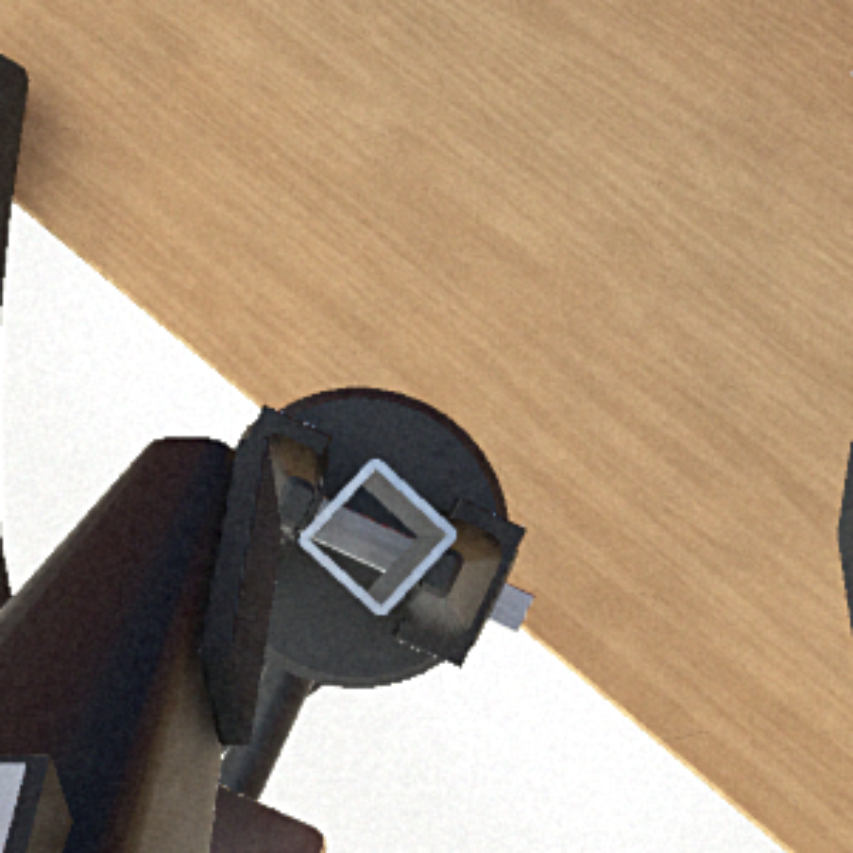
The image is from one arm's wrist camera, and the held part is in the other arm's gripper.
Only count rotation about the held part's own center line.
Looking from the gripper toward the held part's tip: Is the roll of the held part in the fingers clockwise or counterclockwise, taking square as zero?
Counterclockwise
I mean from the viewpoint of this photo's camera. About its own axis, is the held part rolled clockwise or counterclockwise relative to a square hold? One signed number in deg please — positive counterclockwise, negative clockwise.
-18
